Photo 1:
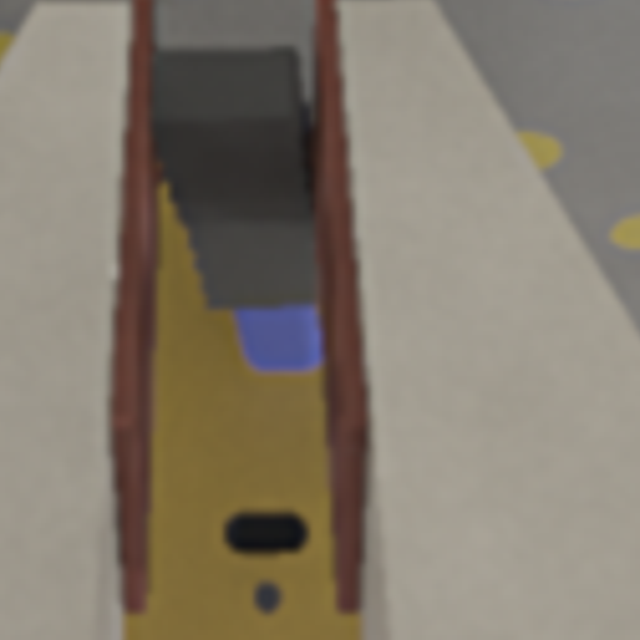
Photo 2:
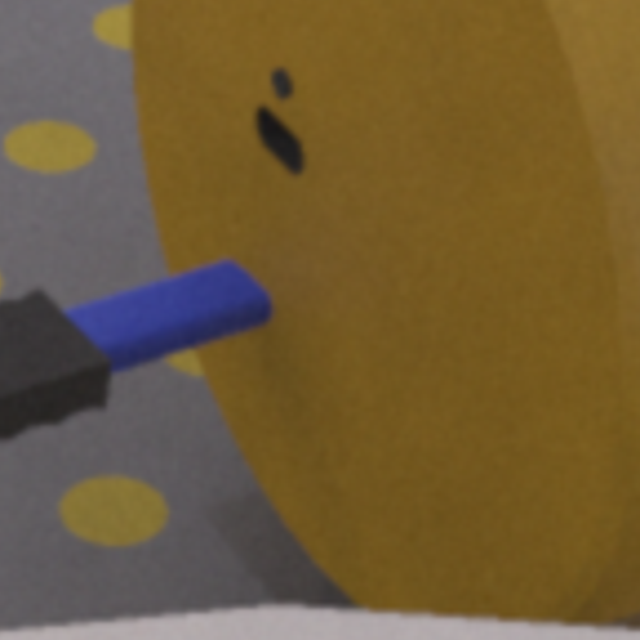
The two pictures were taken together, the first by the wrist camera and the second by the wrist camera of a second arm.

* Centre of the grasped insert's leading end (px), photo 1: (284, 353)
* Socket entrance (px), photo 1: (266, 532)
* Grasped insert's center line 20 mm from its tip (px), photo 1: (259, 246)
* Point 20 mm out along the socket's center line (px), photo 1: (267, 426)
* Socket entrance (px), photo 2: (279, 140)
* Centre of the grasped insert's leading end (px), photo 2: (248, 291)
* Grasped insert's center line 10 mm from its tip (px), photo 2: (121, 331)
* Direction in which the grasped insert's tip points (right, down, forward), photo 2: [0.80, -0.18, 0.57]
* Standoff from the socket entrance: 0.4 mm
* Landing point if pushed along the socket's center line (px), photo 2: (253, 290)
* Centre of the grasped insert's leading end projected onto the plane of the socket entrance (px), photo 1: (284, 355)
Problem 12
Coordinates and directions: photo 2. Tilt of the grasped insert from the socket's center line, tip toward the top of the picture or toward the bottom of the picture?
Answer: Up
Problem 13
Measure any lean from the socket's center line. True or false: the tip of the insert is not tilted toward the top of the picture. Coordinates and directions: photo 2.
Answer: False
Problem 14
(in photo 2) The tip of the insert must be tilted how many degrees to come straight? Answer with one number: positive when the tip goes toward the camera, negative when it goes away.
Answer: +6°
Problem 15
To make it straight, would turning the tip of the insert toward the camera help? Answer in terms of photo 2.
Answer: Yes
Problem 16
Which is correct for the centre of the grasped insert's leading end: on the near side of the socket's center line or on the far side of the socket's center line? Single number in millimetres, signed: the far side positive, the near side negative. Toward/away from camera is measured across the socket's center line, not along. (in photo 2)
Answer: +9.1
